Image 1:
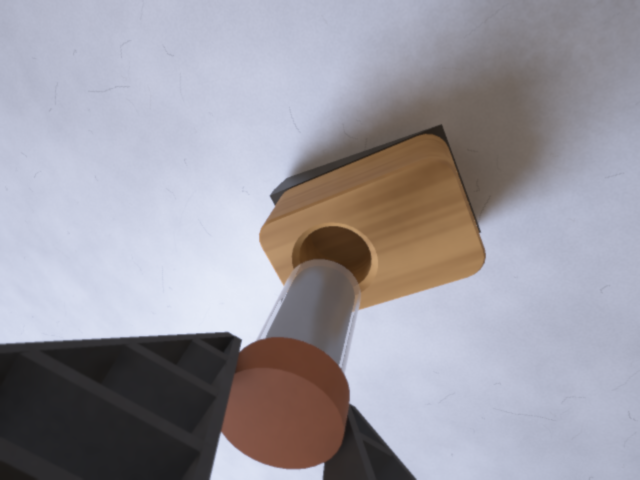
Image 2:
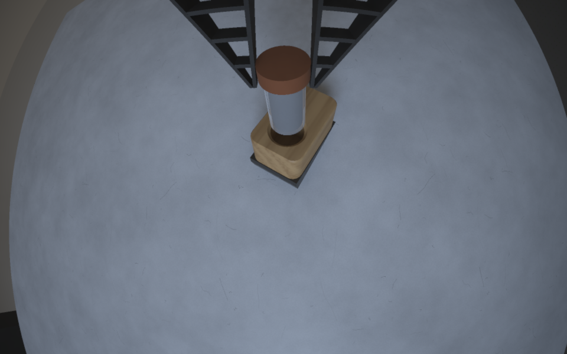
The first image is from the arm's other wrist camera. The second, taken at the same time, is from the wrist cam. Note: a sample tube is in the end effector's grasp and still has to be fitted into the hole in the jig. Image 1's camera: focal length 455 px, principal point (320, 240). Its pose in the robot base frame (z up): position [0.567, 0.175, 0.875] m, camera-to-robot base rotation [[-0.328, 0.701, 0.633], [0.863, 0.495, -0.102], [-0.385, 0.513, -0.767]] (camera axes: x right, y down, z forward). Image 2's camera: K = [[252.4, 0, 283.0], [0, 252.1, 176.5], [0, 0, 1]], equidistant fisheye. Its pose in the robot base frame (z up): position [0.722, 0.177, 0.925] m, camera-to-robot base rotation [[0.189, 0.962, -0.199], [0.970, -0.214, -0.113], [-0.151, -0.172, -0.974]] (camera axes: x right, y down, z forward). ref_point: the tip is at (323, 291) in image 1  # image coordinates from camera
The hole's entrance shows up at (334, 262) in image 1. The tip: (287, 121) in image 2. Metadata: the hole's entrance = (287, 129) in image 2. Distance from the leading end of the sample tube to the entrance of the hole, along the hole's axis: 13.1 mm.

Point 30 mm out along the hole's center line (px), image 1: (318, 320)
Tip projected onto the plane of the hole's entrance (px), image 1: (330, 268)
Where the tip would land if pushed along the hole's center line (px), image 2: (287, 132)
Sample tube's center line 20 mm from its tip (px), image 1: (308, 333)
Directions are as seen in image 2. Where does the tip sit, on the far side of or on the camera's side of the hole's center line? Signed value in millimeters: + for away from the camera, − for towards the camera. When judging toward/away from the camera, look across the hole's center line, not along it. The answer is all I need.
-2.6
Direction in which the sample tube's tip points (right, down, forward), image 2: [0.06, 0.39, 0.92]
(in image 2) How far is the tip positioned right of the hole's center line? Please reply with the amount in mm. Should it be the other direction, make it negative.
+0.2
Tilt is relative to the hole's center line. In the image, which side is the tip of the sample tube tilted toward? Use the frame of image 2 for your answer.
Right
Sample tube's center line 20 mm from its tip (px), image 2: (286, 100)
